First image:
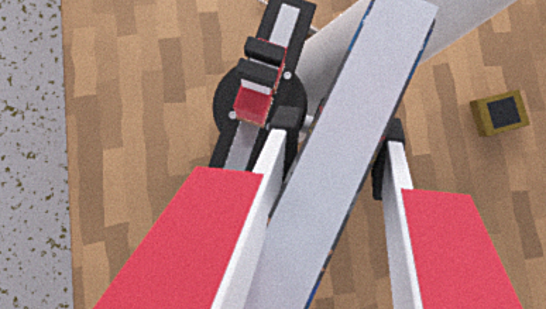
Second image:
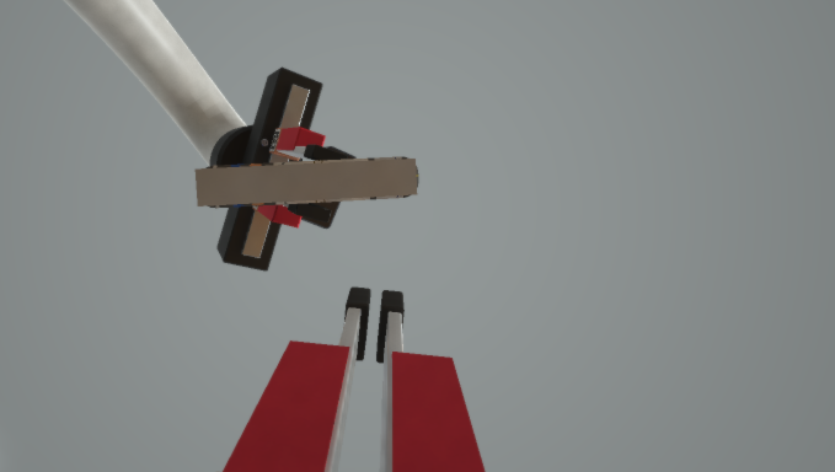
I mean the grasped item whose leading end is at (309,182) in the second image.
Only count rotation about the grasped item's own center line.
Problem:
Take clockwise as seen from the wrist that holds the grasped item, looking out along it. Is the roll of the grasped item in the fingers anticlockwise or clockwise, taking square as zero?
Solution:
Clockwise
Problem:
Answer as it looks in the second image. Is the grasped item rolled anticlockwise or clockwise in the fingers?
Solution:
Anticlockwise
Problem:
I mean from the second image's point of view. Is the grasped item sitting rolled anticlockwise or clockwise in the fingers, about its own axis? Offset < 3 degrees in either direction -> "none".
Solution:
Anticlockwise
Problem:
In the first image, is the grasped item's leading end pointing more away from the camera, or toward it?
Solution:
Away
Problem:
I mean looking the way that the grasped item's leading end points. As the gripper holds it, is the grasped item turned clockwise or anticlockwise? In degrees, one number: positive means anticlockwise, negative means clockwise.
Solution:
-20
